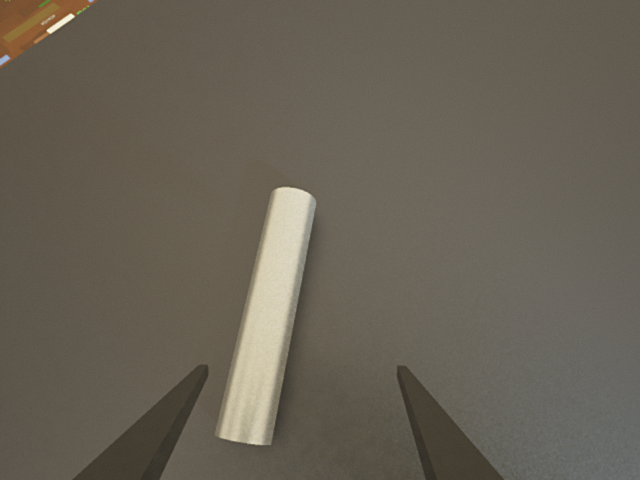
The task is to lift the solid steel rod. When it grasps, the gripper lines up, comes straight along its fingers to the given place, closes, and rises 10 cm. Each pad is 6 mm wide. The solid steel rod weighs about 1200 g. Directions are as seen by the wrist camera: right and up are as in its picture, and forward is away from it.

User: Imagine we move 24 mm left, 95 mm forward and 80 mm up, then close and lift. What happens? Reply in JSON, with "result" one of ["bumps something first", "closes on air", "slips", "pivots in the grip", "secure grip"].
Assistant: {"result": "closes on air"}

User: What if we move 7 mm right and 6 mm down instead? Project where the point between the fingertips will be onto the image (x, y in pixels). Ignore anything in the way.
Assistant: (319, 383)

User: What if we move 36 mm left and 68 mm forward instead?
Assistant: (245, 333)
